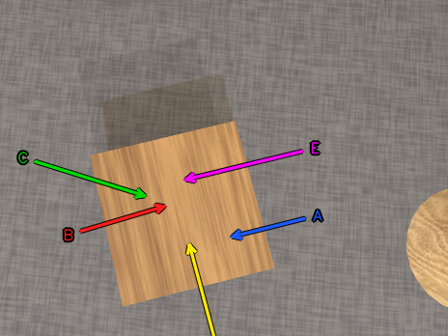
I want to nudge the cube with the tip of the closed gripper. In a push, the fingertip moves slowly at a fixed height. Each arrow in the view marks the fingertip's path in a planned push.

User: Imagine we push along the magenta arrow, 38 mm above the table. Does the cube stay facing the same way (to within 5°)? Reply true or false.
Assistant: false
